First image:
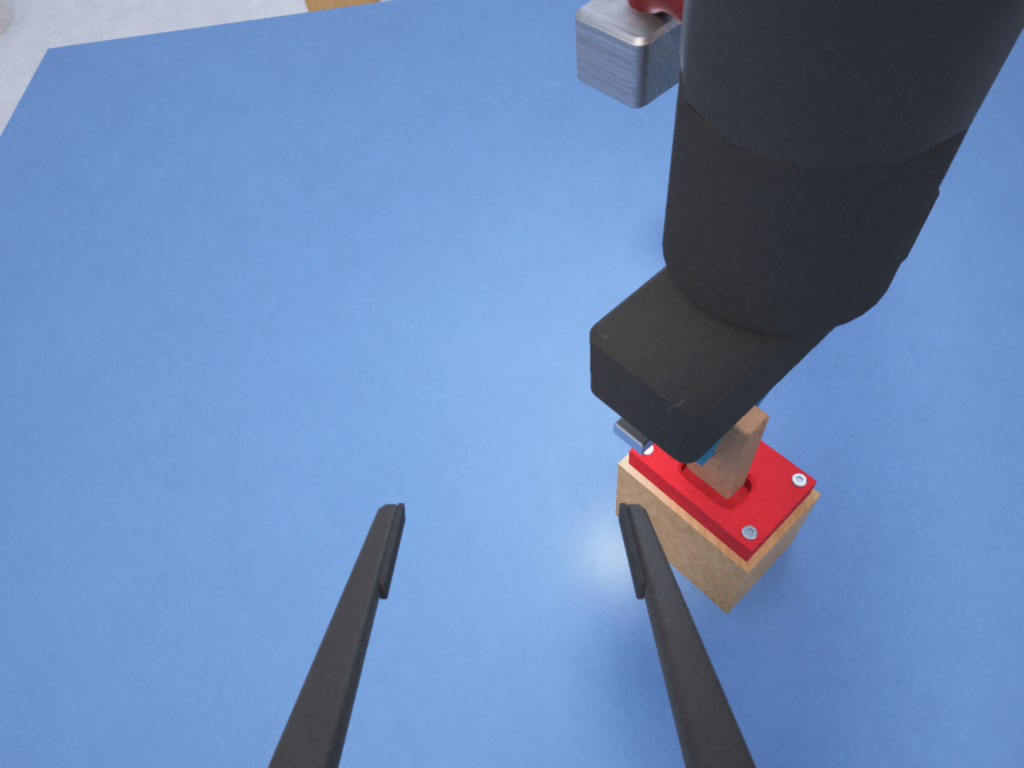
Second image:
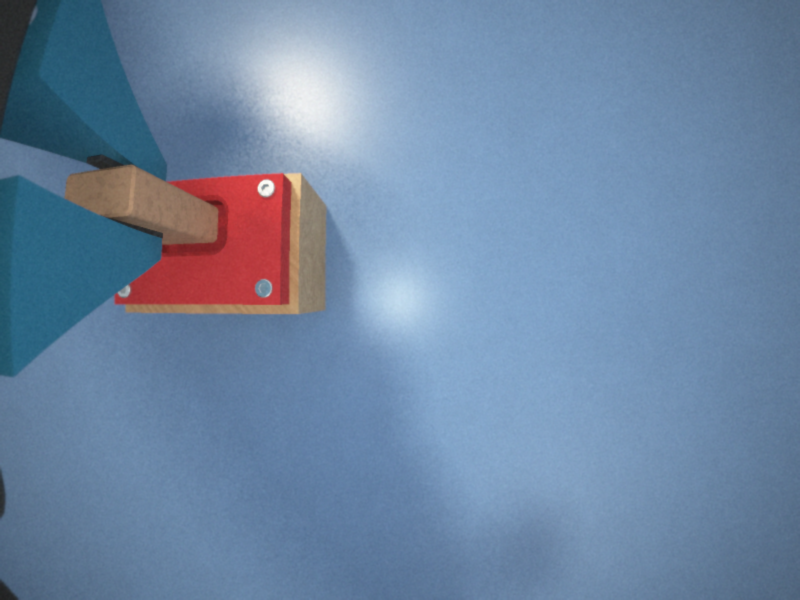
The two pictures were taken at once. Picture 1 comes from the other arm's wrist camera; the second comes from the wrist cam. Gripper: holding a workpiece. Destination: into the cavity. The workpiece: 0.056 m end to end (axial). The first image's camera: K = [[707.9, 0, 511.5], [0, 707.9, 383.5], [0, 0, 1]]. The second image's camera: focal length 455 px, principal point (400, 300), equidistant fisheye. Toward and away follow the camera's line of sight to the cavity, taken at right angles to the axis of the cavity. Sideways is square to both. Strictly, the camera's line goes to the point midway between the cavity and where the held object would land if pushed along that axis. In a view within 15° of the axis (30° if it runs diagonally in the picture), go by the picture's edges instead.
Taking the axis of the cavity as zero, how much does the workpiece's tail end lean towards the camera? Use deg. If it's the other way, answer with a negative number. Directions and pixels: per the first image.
0
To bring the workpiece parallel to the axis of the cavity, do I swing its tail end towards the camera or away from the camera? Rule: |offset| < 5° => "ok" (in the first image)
ok
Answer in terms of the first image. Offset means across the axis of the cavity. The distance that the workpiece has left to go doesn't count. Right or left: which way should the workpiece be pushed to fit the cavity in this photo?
It should be pushed to the right.
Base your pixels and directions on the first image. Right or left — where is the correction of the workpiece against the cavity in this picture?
Right
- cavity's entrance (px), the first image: (716, 475)
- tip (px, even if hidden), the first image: (714, 474)
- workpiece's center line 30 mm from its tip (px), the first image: (724, 440)
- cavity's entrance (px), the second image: (186, 226)
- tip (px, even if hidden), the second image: (188, 226)
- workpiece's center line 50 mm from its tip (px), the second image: (107, 197)
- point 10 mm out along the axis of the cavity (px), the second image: (174, 221)
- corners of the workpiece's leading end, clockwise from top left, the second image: (163, 212), (217, 209), (215, 240), (162, 242)
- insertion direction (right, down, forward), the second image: [0.00, 0.00, 1.00]
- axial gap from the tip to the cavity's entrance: 0.000 m
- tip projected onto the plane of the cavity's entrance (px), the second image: (189, 226)
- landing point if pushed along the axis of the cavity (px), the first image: (714, 474)
